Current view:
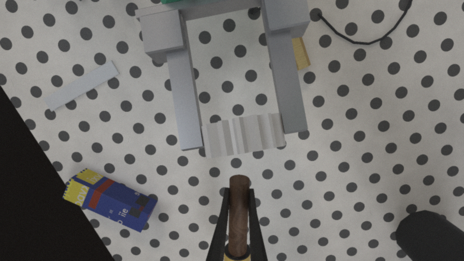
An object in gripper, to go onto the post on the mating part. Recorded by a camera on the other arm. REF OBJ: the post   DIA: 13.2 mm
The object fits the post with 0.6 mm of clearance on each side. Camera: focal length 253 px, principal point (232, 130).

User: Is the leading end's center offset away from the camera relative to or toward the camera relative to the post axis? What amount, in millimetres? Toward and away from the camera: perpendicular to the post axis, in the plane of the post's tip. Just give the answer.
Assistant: 4 mm toward

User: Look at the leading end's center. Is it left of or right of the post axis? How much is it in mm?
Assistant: 3 mm right

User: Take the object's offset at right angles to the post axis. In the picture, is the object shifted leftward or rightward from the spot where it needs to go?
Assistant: It's shifted rightward.

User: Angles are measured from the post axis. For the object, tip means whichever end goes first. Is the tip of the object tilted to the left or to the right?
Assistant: The tip is tilted to the right.

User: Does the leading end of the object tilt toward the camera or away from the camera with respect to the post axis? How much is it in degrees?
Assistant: 21 degrees toward

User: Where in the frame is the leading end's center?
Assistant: (245, 151)

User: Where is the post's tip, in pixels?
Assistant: (239, 179)

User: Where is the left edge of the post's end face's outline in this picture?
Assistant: (229, 179)

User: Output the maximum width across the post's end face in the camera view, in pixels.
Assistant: 20

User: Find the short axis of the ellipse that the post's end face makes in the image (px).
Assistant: 10

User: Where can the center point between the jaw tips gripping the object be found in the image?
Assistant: (243, 141)

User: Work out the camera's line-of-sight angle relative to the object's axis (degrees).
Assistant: 88

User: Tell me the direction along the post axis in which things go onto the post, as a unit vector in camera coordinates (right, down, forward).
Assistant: [-0.02, 0.95, 0.31]

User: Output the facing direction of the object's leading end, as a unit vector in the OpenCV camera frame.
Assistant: [0.16, 0.98, -0.06]

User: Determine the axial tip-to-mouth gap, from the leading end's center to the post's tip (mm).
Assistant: 21

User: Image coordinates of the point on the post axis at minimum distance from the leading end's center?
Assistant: (240, 148)

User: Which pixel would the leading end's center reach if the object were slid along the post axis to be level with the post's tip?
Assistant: (244, 182)
